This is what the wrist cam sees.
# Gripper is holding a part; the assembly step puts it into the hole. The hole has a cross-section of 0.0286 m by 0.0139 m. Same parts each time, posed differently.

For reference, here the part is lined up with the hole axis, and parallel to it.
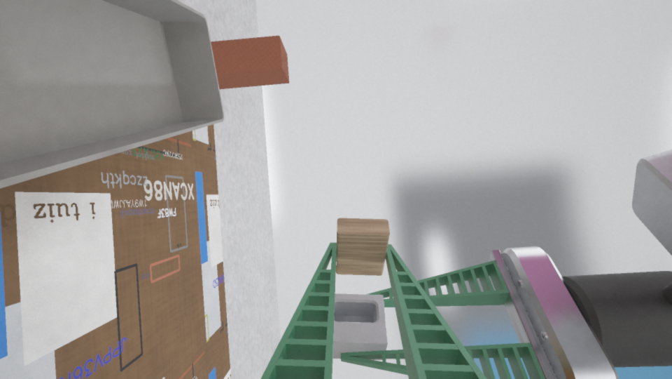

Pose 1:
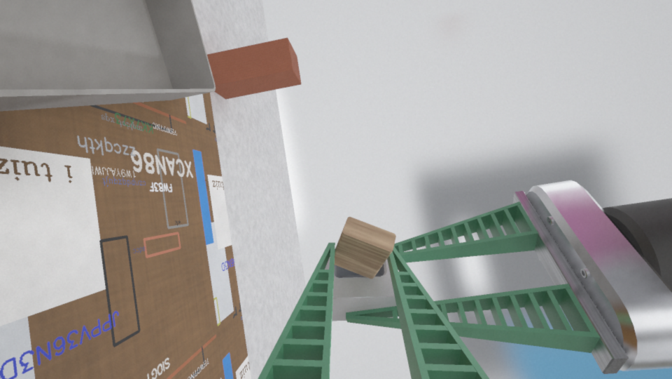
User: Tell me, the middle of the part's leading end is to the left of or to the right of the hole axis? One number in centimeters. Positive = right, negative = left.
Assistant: -0.26
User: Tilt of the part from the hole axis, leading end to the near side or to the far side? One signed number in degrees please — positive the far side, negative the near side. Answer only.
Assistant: 12
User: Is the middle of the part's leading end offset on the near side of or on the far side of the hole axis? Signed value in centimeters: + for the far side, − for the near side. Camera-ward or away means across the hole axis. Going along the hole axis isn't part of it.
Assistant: -0.17
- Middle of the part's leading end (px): (354, 262)
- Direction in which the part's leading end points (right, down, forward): [-0.19, 0.61, 0.77]
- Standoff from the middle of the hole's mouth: 0.51 cm

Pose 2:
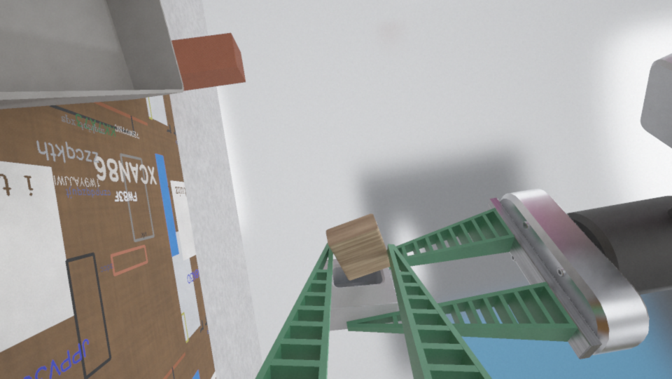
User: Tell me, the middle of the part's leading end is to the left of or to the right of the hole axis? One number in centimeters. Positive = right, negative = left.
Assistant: 0.55
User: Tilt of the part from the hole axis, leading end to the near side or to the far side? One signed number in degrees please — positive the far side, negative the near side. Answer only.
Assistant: 5
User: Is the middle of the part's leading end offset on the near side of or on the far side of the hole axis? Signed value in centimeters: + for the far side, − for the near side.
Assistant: -0.17
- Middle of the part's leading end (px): (368, 265)
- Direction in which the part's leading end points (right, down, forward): [0.32, 0.69, 0.65]
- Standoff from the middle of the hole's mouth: 1.19 cm

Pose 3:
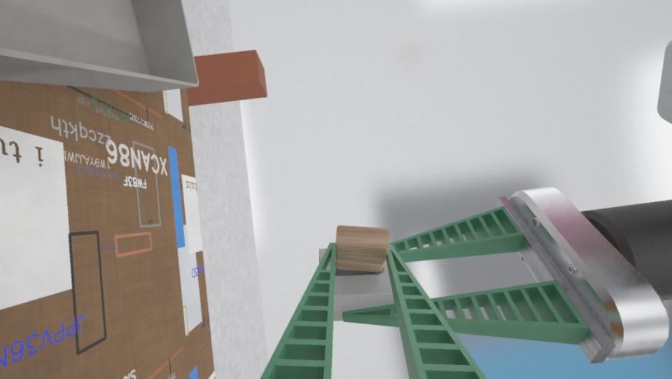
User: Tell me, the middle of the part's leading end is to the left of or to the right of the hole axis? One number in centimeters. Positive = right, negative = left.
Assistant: 0.20
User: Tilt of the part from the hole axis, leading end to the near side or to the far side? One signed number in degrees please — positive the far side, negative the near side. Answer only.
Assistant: 19
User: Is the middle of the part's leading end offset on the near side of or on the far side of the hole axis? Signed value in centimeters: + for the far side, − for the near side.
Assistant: 0.03
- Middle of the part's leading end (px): (359, 261)
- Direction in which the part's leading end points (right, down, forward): [0.02, 0.55, 0.84]
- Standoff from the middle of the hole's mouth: 0.19 cm

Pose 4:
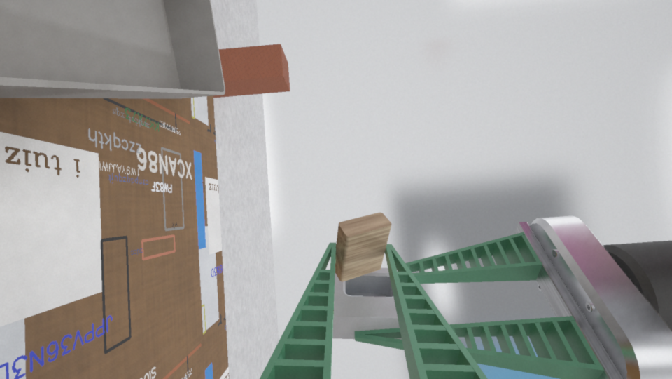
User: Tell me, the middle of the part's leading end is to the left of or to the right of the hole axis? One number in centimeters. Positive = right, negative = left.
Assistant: -0.81
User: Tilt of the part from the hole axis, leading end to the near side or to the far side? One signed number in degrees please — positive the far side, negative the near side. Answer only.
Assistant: -4
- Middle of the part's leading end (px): (357, 268)
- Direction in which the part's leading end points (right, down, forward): [-0.09, 0.81, 0.58]
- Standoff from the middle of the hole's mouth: 1.41 cm

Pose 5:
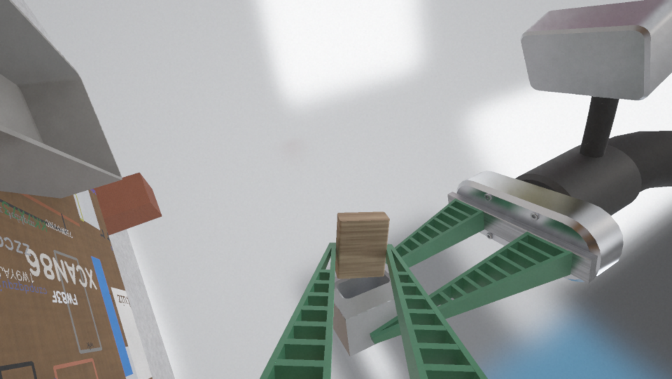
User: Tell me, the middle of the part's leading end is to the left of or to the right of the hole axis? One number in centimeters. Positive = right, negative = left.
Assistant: -0.16
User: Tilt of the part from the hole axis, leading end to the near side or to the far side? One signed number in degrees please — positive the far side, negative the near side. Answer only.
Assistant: -4
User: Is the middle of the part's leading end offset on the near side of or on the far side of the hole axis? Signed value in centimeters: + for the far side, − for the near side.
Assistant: -0.14
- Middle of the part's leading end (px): (359, 271)
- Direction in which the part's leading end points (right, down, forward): [-0.04, 0.94, 0.33]
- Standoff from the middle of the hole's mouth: 0.76 cm

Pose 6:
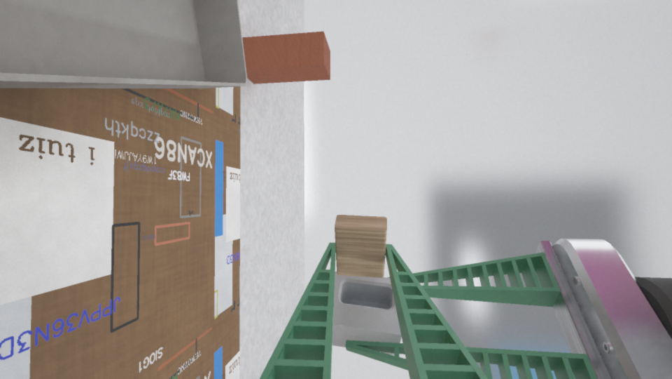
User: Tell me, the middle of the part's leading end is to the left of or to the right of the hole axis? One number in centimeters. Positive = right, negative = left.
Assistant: -0.45
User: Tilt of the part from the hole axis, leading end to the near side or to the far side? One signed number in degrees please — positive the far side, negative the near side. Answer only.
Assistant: -7
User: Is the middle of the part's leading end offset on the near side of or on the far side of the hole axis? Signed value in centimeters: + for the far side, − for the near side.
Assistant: 0.72
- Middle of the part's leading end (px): (360, 269)
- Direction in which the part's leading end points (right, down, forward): [0.04, 0.84, 0.54]
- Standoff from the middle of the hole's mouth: 1.20 cm

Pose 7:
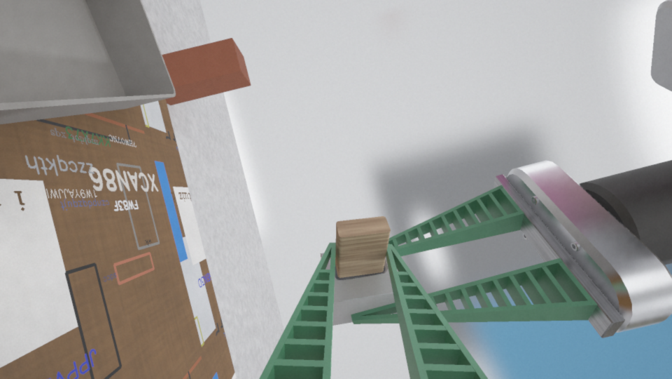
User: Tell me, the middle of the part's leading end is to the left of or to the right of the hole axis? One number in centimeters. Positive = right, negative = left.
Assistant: 0.01
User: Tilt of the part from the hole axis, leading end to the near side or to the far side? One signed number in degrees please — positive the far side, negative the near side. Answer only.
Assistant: -1
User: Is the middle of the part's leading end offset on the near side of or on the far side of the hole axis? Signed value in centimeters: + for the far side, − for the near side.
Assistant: -0.23
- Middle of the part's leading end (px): (359, 266)
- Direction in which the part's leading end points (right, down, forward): [-0.01, 0.76, 0.65]
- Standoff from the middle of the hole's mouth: 0.14 cm
